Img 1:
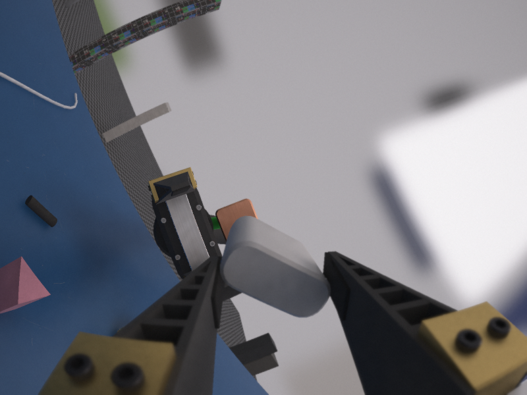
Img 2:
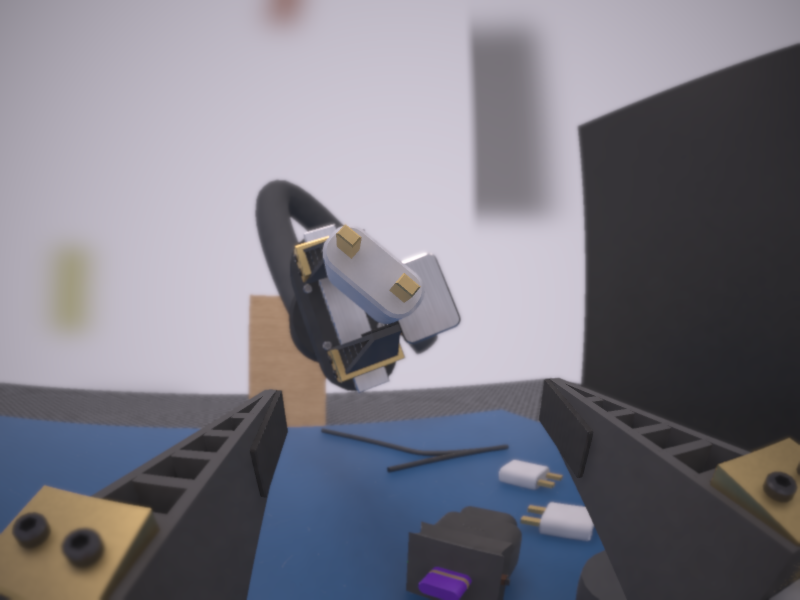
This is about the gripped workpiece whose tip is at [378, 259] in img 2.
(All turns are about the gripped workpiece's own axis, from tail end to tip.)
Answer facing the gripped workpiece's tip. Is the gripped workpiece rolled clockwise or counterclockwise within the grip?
Counterclockwise
